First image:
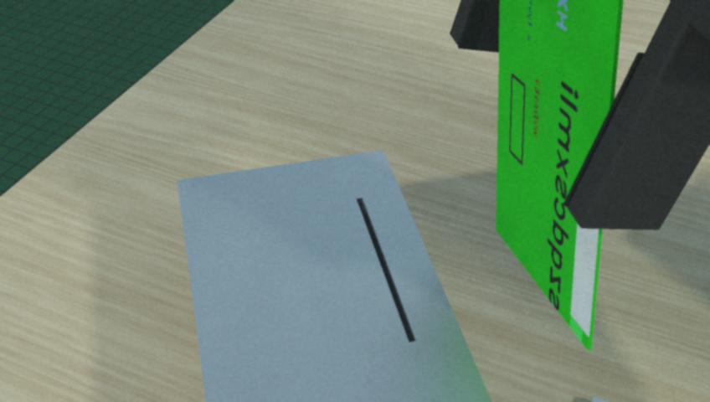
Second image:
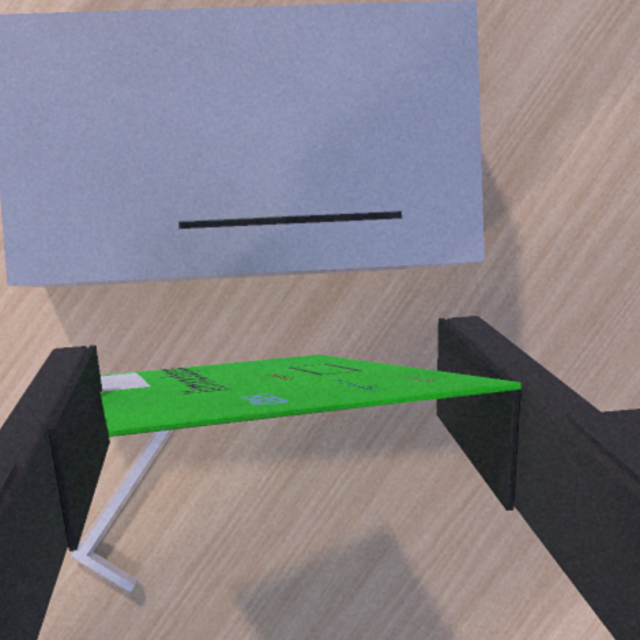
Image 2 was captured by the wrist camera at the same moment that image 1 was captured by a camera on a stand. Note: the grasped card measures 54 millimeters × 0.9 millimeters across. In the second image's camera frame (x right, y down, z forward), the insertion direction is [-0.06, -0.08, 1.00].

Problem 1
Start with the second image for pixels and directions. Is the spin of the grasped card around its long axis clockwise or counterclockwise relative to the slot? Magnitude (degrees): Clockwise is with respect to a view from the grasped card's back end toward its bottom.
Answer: Counterclockwise, 1 degree
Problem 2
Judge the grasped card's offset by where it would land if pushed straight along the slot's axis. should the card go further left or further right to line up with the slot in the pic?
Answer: further right
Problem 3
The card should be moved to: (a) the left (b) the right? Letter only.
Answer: b
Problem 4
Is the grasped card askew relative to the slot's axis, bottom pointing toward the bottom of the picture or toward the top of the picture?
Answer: Down
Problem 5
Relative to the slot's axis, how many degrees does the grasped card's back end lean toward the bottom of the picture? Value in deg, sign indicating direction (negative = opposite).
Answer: -2
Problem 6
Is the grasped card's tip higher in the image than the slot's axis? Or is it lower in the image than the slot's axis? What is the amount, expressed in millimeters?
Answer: Lower, 35 mm
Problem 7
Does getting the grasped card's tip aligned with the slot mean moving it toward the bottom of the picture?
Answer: No
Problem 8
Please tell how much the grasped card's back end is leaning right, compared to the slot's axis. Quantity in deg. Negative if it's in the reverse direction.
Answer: 11
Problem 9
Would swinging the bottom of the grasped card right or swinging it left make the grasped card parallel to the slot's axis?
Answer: Right
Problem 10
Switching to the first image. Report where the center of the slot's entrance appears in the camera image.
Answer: (383, 262)
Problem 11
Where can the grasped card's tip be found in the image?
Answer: (538, 284)
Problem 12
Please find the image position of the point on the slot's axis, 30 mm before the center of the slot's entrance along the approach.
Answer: (386, 175)
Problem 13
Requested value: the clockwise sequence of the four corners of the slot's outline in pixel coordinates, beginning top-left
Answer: (356, 199), (362, 198), (415, 338), (408, 339)
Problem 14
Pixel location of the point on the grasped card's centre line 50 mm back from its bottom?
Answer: (547, 100)
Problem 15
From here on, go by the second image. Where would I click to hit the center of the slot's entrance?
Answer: (291, 219)
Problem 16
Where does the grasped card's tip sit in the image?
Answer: (212, 366)
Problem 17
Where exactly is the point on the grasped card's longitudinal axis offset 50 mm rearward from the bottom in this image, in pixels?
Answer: (261, 383)
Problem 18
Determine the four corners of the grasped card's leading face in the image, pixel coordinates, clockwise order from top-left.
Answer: (102, 375), (313, 354), (313, 358), (102, 378)
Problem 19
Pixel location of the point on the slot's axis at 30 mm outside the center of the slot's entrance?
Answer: (304, 204)
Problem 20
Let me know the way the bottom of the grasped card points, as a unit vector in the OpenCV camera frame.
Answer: [-0.25, -0.04, 0.97]
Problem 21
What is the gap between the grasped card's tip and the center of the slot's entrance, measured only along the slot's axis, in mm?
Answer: 5 mm
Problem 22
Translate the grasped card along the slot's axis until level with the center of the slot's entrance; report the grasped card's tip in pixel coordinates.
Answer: (212, 364)
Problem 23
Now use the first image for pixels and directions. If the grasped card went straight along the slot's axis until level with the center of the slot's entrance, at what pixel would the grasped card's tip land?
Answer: (535, 298)
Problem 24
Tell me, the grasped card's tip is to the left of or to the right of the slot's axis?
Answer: Right
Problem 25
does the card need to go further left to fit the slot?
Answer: yes
